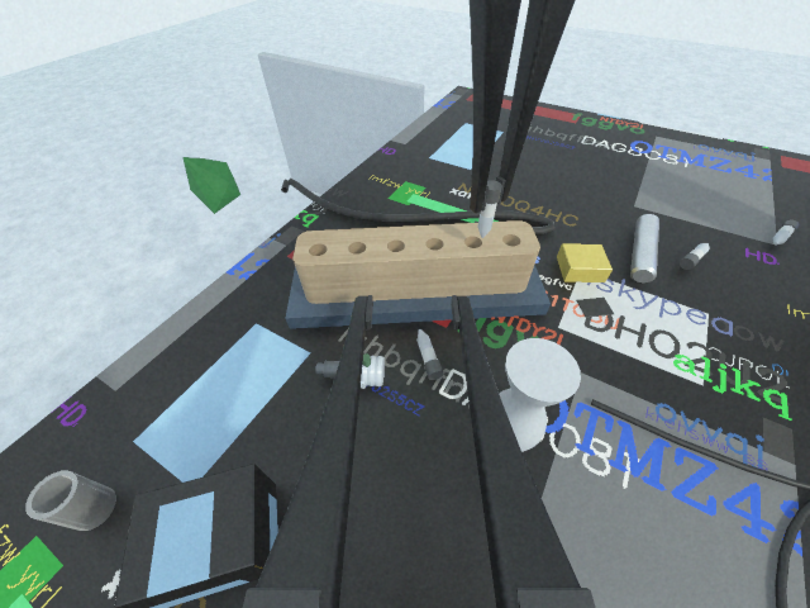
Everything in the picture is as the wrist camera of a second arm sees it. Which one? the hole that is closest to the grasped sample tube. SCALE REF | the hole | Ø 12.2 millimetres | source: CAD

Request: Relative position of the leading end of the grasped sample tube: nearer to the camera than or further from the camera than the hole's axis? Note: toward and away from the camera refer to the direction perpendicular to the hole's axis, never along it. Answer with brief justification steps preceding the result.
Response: Bottom at (482, 236), hole at (473, 242)
Gap along the axis ≈ 9.8 mm
Pushed straight in, it lands at (480, 248)
Its miss has a component of 5.1 px nearer to the camera
Scale that way ≈ 0.99 px/mm
Offset = 5.1 / 0.99 = 5.2 mm
Final answer: Nearer

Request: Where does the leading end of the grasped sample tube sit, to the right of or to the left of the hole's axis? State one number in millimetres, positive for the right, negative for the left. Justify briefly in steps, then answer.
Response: Bottom at (482, 236), hole at (473, 242)
Gap along the axis ≈ 9.8 mm
Pushed straight in, it lands at (480, 248)
Its miss has a component of 8.3 px to the right
Scale that way ≈ 1.52 px/mm
Offset = 8.3 / 1.52 = 5.5 mm
Final answer: 5.5
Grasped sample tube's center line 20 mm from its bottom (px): (487, 210)
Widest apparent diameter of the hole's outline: 18 px
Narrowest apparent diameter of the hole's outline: 12 px
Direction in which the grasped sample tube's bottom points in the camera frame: [0.00, 0.65, 0.76]
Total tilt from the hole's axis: 1°
